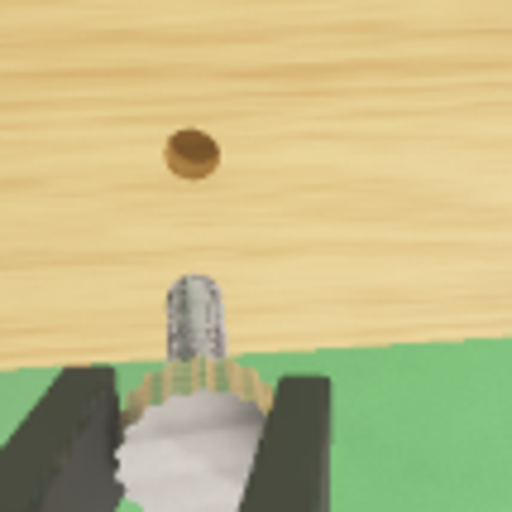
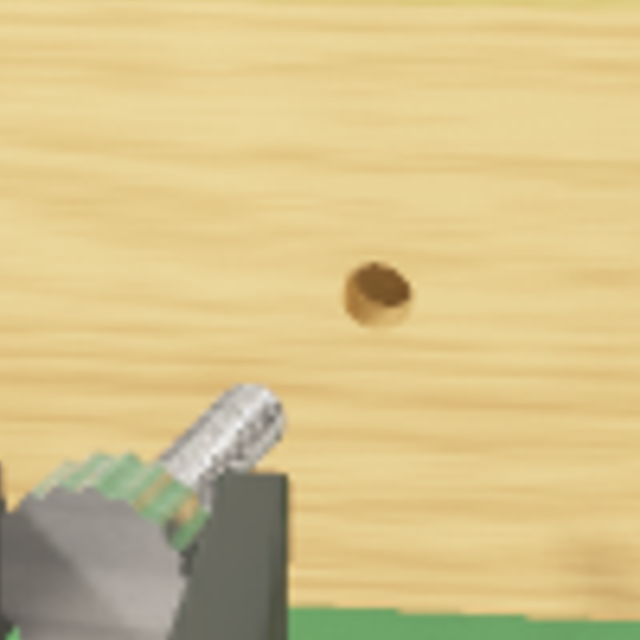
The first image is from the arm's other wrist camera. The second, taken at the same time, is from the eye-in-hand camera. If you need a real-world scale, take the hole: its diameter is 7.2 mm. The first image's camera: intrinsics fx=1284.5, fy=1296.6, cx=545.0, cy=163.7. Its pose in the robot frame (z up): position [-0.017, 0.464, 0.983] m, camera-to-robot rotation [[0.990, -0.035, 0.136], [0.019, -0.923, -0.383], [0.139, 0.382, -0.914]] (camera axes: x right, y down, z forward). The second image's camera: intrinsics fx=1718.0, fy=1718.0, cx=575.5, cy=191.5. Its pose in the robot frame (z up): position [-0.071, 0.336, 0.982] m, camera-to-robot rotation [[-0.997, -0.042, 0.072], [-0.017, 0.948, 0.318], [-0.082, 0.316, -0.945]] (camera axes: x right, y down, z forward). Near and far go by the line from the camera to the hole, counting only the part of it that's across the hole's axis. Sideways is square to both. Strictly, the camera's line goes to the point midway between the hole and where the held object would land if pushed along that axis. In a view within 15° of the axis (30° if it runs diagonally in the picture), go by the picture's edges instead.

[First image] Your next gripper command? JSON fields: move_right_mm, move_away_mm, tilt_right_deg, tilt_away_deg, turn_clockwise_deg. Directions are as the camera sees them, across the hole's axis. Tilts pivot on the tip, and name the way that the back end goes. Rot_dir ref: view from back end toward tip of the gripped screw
{"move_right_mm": -4.4, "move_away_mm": -1.6, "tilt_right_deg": -8, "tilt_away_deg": 0, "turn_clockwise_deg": 0}
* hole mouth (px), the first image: (192, 154)
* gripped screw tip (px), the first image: (194, 296)
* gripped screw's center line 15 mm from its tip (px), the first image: (198, 375)
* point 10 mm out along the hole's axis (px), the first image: (182, 185)
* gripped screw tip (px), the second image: (253, 415)
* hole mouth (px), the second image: (377, 297)
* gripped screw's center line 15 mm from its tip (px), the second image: (174, 496)
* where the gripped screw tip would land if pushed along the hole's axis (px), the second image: (340, 268)
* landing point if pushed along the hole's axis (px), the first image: (222, 174)
